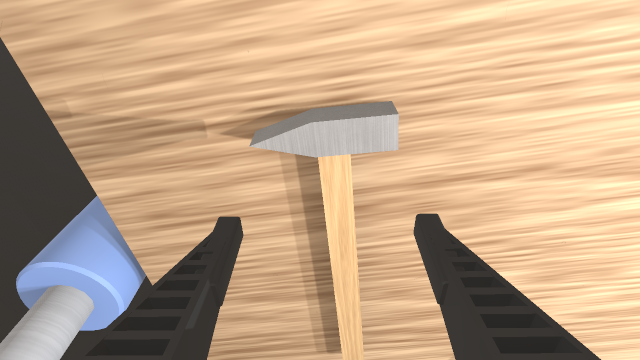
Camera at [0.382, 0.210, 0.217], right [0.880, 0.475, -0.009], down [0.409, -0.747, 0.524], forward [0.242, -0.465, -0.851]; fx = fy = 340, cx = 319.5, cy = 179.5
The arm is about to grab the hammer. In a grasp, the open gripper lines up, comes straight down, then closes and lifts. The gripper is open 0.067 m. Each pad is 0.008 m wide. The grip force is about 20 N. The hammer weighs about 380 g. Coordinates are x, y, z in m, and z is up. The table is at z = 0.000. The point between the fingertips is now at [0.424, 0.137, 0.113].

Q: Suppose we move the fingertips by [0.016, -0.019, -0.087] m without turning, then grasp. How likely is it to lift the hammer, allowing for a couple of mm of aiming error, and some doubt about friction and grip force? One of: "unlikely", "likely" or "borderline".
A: unlikely
